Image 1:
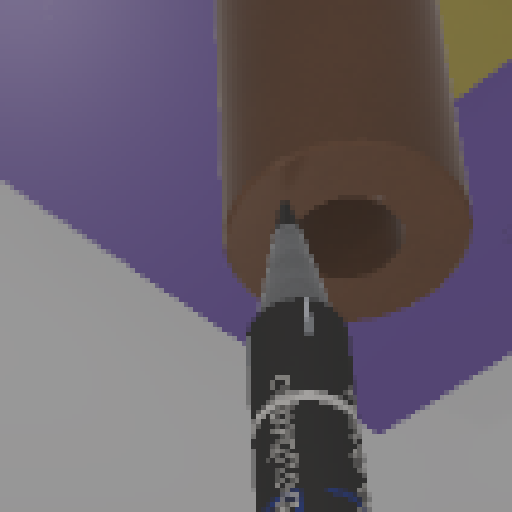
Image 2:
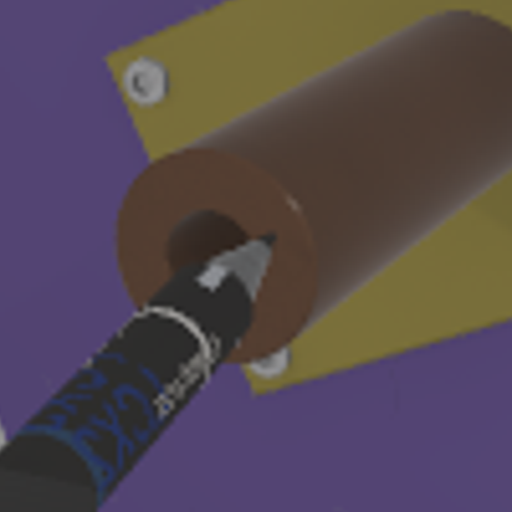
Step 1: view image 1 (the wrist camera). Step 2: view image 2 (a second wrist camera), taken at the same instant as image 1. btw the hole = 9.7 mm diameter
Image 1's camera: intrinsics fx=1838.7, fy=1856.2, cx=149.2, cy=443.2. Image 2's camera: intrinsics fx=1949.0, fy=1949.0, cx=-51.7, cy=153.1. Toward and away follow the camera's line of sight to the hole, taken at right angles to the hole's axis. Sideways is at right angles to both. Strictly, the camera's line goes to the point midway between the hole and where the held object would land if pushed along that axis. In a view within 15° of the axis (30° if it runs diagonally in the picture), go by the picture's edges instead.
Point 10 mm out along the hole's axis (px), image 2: [163, 290]

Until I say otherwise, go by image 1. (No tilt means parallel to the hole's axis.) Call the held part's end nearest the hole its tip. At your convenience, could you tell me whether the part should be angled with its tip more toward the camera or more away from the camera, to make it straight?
Toward

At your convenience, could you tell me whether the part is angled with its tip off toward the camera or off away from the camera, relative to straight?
Away
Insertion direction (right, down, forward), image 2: [0.56, -0.25, 0.79]
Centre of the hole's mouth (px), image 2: [211, 258]
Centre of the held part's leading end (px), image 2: [272, 236]
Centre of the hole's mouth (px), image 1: [347, 238]
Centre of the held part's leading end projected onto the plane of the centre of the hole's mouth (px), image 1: [284, 194]
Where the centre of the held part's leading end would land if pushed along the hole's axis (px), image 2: [278, 232]
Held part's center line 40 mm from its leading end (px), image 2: [109, 414]
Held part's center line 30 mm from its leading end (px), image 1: [307, 448]
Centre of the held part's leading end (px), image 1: [285, 204]
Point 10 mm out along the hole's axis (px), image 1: [355, 323]

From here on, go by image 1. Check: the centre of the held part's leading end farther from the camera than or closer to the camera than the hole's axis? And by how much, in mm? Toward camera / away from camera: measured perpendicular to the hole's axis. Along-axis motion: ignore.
Closer, 6 mm

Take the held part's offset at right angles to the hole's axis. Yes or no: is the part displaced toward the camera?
Yes
